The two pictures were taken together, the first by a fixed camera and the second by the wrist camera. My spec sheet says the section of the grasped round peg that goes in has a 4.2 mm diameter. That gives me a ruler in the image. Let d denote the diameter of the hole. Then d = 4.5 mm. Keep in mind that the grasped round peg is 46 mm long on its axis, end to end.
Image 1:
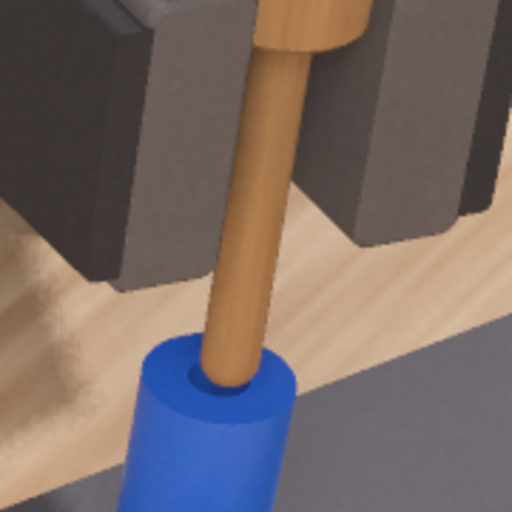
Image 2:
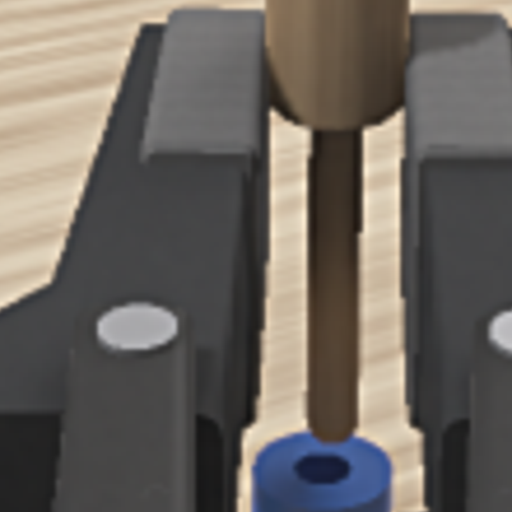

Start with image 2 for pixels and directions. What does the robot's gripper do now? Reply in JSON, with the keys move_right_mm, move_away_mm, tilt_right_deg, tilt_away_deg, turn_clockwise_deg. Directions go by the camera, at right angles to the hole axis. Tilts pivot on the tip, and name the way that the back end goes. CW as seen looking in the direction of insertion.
{"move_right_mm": -0.7, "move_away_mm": -2.0, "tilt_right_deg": 1, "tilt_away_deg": 4, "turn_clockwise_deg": 0}
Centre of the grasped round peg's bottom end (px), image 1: [226, 382]
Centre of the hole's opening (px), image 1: [219, 378]
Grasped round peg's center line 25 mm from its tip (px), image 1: [276, 72]
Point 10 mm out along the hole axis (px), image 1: [241, 263]
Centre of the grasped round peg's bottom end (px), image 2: [332, 440]
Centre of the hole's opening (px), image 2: [322, 468]
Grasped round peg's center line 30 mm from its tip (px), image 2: [336, 90]
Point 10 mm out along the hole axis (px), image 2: [325, 350]
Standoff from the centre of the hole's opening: 1.2 mm
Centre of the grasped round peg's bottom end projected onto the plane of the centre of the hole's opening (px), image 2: [331, 454]
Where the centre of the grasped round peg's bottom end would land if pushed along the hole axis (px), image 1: [223, 395]
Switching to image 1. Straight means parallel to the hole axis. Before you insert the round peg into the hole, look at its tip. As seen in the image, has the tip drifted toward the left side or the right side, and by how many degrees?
The right side, 1.5 degrees
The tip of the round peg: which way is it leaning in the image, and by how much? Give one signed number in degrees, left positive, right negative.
-1.5°
